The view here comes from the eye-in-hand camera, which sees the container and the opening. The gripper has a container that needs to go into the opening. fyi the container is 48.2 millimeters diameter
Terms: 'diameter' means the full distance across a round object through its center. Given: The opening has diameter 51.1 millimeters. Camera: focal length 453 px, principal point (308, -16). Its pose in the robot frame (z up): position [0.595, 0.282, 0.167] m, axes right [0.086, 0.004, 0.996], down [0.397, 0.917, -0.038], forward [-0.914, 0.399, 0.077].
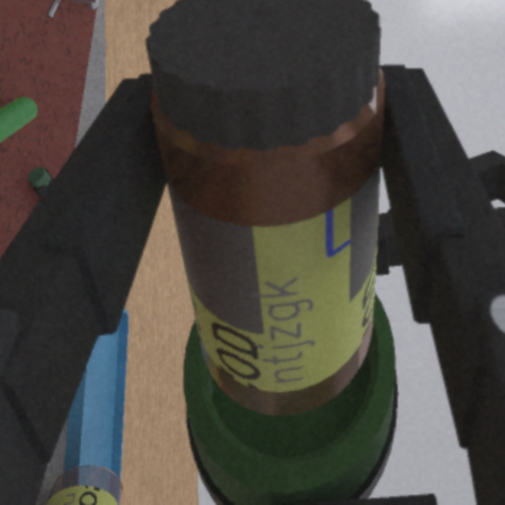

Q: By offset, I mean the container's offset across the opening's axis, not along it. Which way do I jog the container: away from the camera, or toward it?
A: away
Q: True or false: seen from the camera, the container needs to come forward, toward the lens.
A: False
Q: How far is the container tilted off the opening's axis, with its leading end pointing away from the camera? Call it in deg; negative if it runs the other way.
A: 0
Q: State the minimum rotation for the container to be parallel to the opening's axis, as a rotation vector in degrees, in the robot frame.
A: [0, 0, 0]
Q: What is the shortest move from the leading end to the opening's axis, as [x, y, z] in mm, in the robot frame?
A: [-4.1, 0.0, -0.1]
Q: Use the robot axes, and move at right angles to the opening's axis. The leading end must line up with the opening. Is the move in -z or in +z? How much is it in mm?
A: 0 mm
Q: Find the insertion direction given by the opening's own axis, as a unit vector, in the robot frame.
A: [0.00, 1.00, 0.03]
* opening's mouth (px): (289, 343)
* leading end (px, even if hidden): (286, 311)
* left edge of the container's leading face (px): (208, 323)
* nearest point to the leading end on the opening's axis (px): (285, 296)
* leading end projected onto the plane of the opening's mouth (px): (290, 358)
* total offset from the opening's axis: 4 mm
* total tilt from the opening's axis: 0 degrees
